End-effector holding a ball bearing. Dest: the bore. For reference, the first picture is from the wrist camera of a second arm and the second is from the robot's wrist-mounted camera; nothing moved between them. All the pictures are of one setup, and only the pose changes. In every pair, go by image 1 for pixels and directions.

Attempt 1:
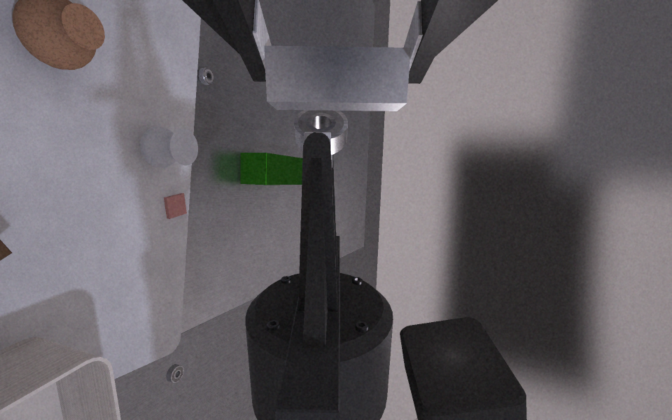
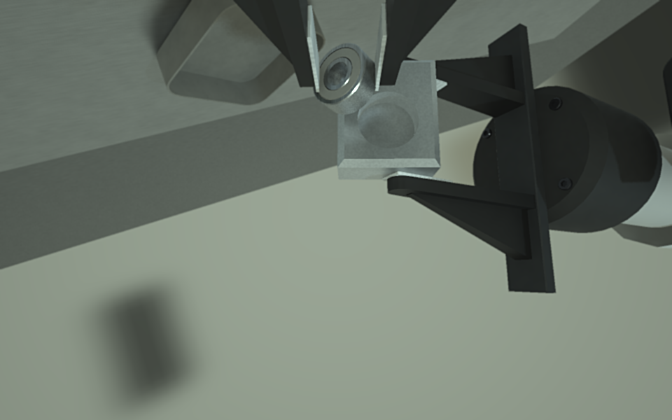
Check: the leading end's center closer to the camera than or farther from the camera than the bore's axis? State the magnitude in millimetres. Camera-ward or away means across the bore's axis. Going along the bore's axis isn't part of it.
Farther, 12.0 mm
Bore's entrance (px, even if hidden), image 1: (347, 108)
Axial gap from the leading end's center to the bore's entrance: 5.4 mm

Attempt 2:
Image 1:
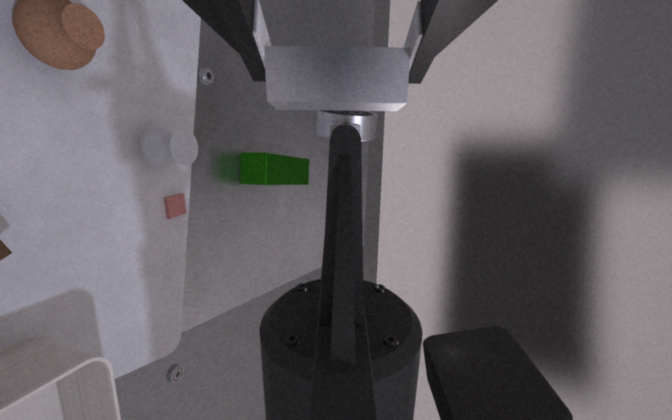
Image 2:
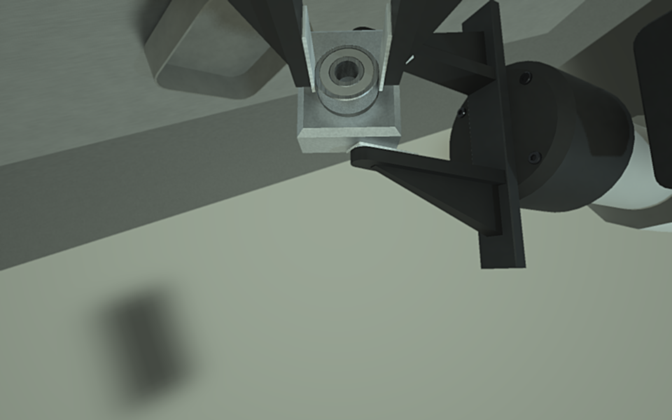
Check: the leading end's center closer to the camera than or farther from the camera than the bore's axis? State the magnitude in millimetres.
0.0 mm
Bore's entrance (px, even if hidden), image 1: (347, 108)
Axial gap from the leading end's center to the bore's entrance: 1.0 mm

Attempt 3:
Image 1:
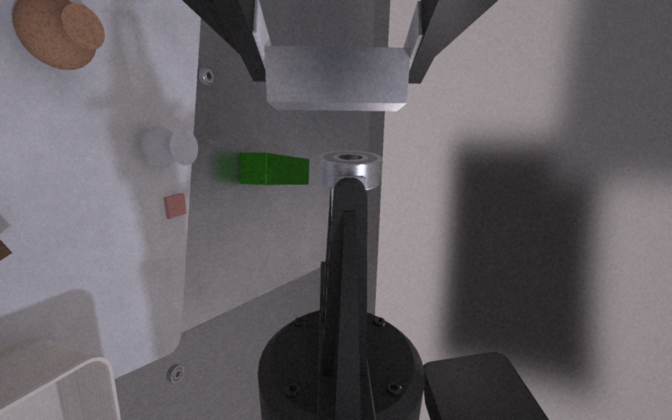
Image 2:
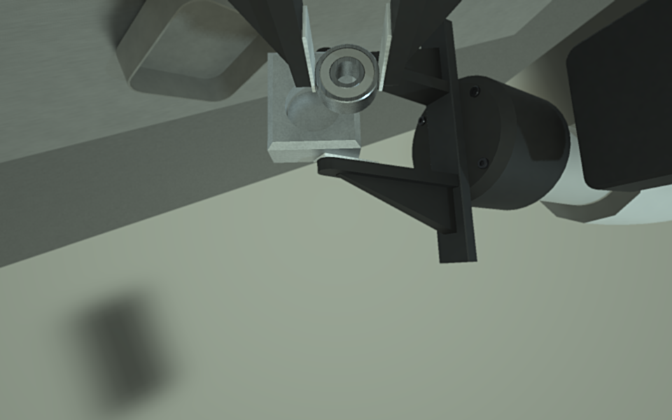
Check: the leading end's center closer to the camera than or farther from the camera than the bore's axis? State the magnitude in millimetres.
Closer, 11.4 mm
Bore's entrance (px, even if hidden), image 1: (347, 108)
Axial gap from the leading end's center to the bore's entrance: 13.6 mm

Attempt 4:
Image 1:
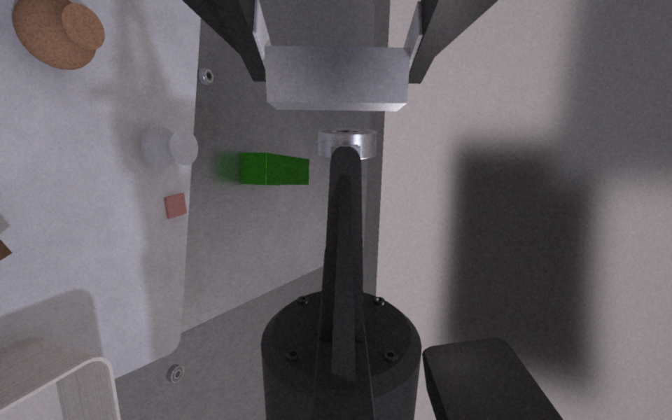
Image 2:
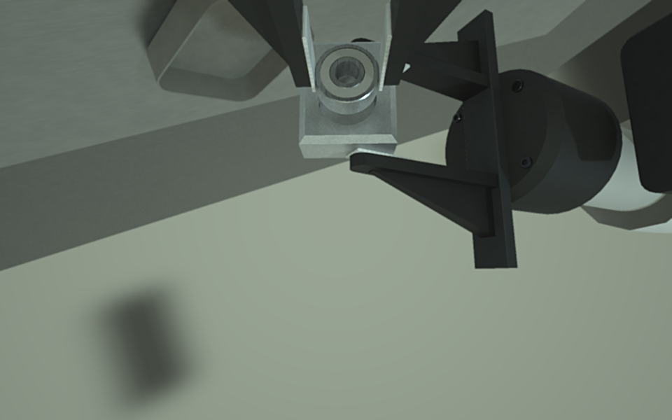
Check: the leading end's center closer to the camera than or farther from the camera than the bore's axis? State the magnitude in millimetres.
0.0 mm
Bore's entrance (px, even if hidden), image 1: (347, 108)
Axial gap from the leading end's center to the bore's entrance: 7.2 mm

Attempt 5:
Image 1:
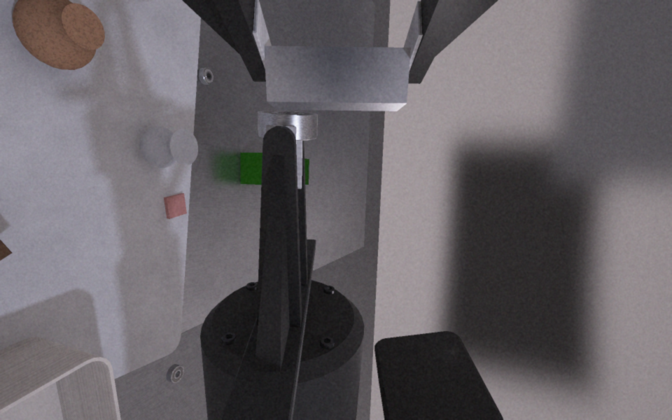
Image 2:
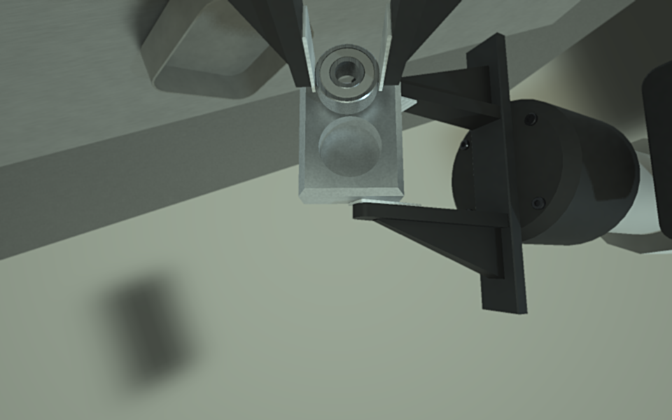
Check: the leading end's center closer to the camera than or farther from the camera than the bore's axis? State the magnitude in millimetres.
Farther, 1.8 mm
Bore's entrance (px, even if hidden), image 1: (347, 108)
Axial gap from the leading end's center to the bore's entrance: 1.7 mm
